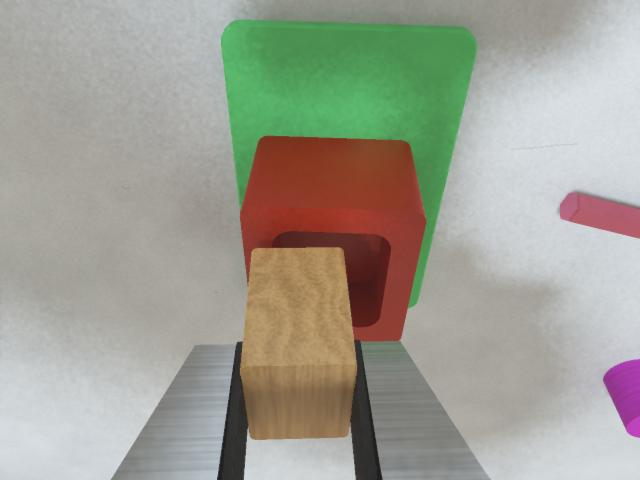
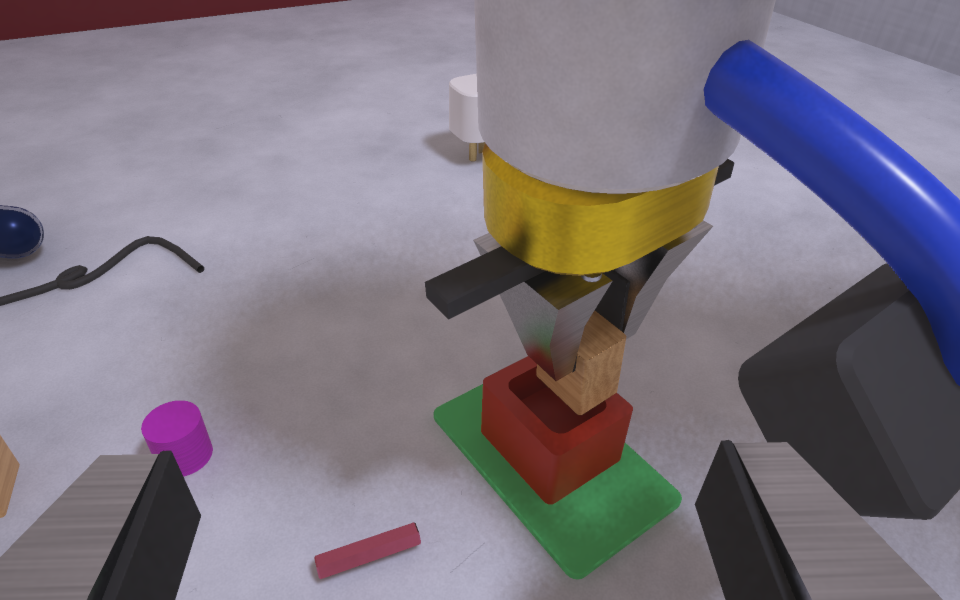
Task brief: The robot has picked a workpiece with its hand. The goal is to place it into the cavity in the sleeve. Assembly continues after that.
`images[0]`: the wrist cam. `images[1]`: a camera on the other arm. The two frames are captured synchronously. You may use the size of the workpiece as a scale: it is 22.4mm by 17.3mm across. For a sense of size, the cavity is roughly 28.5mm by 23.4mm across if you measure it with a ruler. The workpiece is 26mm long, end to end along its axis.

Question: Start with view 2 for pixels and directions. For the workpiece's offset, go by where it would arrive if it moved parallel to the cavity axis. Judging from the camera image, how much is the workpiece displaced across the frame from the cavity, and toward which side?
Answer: 6 mm toward the right

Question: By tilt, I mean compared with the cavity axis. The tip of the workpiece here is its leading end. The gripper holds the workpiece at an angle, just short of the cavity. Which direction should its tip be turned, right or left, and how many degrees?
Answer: Left, 2 degrees

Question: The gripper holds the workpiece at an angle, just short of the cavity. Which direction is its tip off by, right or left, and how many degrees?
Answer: Right, 2 degrees

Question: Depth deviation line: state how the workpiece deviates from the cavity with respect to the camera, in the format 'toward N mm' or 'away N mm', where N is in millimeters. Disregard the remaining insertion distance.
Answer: away 3 mm

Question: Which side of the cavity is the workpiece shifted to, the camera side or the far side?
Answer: The far side, 3 mm.

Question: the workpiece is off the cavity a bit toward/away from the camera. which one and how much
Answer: away, 3 mm

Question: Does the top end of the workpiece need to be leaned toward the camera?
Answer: No

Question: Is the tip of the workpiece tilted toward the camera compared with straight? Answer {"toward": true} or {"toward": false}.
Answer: {"toward": false}
